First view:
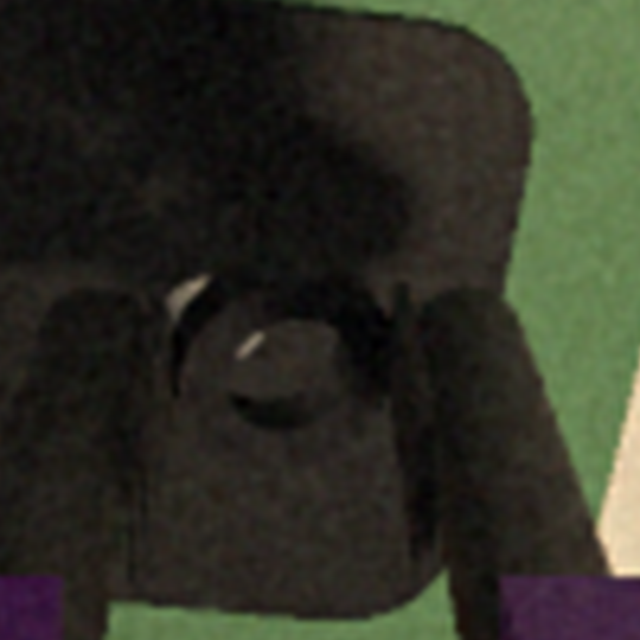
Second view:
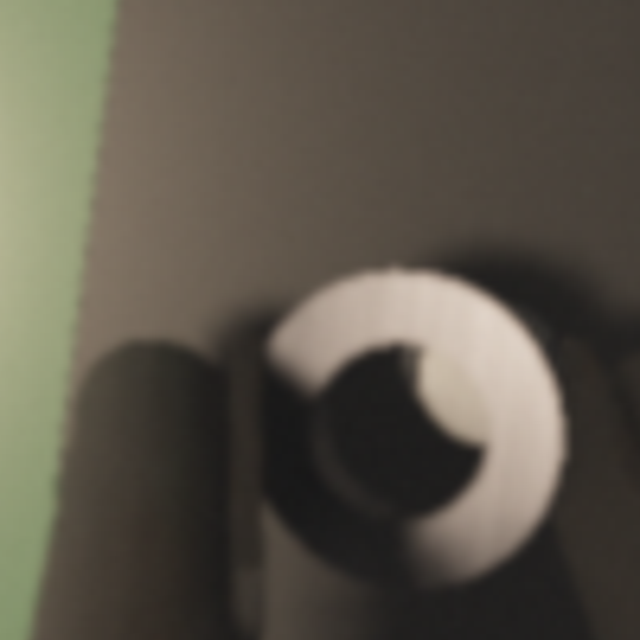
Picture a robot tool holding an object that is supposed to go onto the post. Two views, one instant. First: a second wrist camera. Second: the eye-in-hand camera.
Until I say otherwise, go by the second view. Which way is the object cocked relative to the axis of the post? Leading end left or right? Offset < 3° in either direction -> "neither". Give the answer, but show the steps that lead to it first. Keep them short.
Leading end at (415, 421)
10 mm back along its center line: (385, 440)
If it were straight, that would be at (429, 441)
The difference has a component of 43.3 px left
At about 16.06 px/mm, that's 43.3 / 16.06 = 2.7 mm
Its back end leans asin(2.7 / 10) = 16° that way, so its leading end points right
So: right
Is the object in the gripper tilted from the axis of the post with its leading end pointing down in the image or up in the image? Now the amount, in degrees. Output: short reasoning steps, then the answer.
Leading end at (415, 421)
10 mm back along its center line: (385, 440)
If it were straight, that would be at (429, 441)
The difference has a component of 0.4 px down in the image
At about 15.92 px/mm, that's 0.4 / 15.92 = 0.0 mm
Its back end leans asin(0.0 / 10) = 0° that way
So: 0°
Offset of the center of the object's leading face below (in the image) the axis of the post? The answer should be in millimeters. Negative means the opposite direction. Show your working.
Leading end at (415, 421), post at (491, 373)
Gap along the axis ≈ 8.0 mm
Pushed straight on, it lands at (404, 407)
Its miss has a component of 34.3 px down in the image
Scale that way ≈ 14.06 px/mm
Offset = 34.3 / 14.06 = 2.4 mm
So: 2.4
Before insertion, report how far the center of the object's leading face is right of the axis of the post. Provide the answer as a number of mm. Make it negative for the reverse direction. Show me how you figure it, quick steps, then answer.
Leading end at (415, 421), post at (491, 373)
Gap along the axis ≈ 8.0 mm
Pushed straight on, it lands at (404, 407)
Its miss has a component of 86.1 px left
Scale that way ≈ 14.17 px/mm
Offset = 86.1 / 14.17 = 6.1 mm
So: -6.1
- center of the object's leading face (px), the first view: (274, 345)
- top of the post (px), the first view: (211, 321)
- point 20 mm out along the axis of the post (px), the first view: (205, 444)
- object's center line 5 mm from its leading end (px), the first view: (289, 374)
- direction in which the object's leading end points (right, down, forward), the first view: [-0.27, -0.48, 0.83]
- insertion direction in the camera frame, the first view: [0.00, -0.51, 0.86]
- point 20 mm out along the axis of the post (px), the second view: (532, 406)
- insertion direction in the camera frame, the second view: [0.03, -0.05, 1.00]
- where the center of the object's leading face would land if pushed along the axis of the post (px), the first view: (274, 299)
